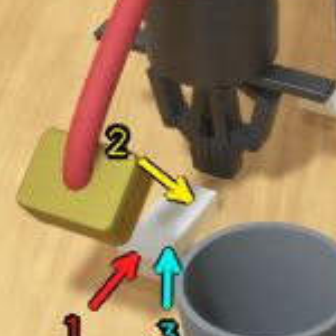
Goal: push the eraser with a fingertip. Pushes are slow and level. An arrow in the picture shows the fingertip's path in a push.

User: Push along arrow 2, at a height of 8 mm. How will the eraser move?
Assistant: It slides, and turns clockwise by about 35° (seen from above).
